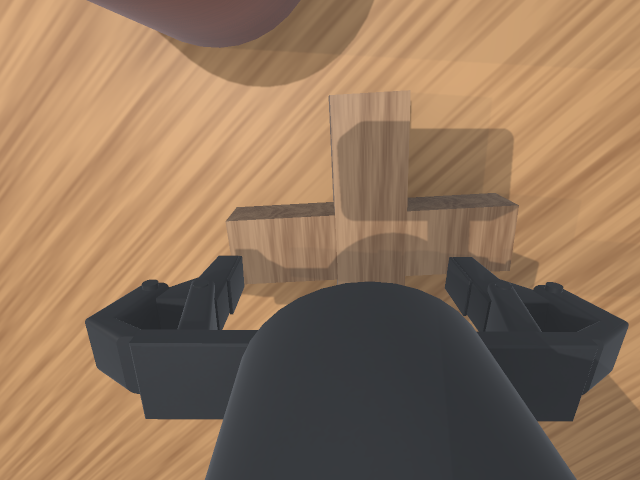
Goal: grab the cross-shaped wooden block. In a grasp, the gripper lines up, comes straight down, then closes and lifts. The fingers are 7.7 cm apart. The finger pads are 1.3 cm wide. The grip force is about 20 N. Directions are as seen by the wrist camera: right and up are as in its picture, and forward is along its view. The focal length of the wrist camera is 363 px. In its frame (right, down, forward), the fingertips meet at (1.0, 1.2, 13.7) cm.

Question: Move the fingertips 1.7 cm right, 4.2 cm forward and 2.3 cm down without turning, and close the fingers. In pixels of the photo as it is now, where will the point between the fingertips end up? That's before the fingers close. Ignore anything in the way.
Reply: (374, 312)

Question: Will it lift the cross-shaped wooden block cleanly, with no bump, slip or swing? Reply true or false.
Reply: true
